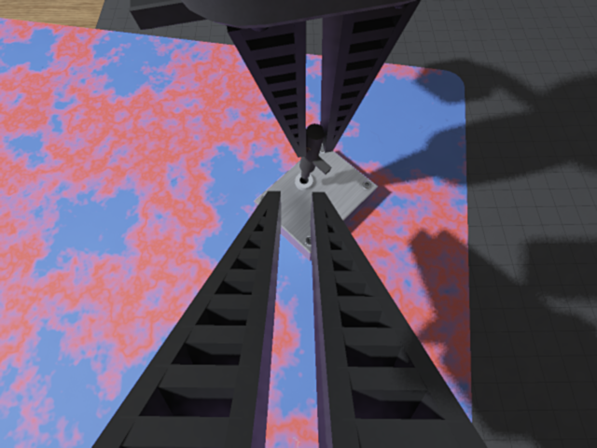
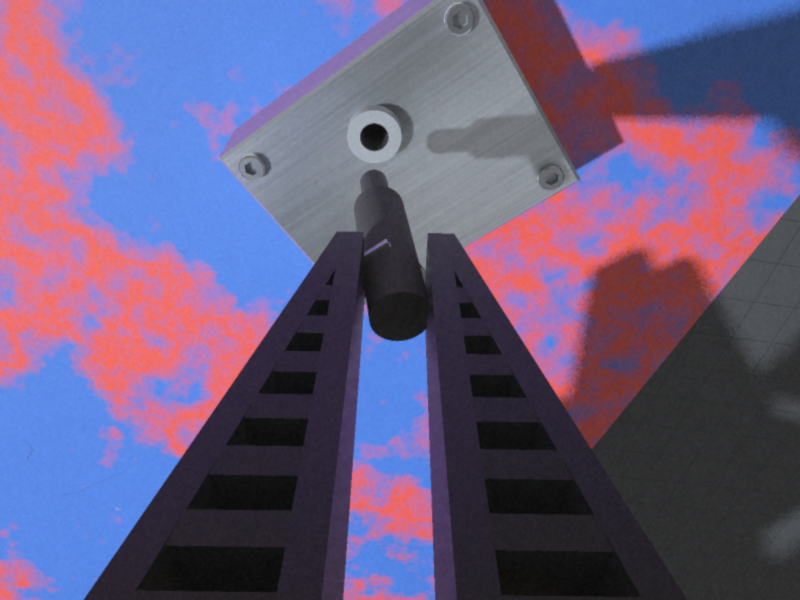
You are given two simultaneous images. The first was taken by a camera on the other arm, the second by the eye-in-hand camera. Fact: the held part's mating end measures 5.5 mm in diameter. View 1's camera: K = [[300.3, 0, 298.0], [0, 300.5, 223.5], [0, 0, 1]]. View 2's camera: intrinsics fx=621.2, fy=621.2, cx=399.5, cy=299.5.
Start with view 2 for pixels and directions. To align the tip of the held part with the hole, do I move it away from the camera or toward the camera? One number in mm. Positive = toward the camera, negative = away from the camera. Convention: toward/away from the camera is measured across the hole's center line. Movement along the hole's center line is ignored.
4
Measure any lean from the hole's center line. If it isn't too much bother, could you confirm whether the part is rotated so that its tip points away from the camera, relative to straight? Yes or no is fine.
No
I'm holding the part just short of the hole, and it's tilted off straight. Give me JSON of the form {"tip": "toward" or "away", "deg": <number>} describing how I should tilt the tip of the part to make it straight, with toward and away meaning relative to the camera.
{"tip": "away", "deg": 3}
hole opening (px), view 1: [304, 180]
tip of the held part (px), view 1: [305, 175]
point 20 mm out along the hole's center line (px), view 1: [304, 163]
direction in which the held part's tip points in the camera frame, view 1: [-0.09, 0.33, 0.94]
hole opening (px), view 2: [374, 137]
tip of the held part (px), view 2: [373, 181]
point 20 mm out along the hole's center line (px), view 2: [373, 175]
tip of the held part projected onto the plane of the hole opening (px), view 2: [374, 156]
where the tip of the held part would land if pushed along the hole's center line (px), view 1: [305, 185]
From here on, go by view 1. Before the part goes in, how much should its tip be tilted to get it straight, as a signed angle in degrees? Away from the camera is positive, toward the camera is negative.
-2°
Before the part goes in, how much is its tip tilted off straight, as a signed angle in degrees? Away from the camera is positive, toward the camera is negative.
+2°
